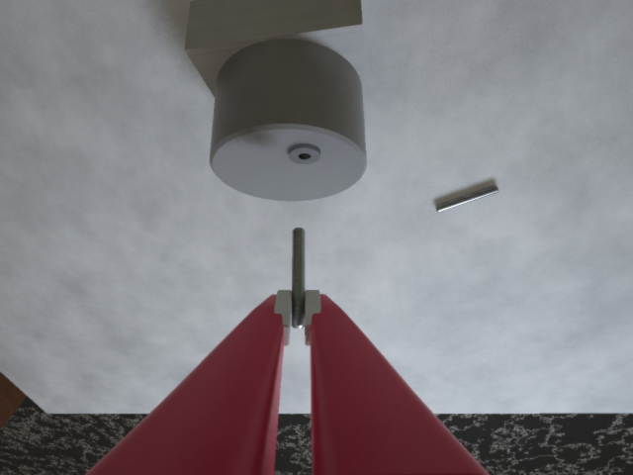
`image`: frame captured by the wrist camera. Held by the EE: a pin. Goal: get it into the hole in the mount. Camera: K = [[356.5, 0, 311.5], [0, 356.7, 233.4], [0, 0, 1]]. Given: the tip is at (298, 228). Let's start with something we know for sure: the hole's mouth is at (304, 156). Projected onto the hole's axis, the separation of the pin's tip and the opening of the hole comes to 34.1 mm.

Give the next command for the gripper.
Move the pin 2.6 mm right and 0.6 mm closer to the camera. Then guide it straight in.
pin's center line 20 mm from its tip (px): (298, 275)
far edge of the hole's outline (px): (304, 159)
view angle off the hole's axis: 60 deg
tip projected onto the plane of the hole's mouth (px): (298, 157)
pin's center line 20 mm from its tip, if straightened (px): (298, 275)
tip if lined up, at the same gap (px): (304, 228)
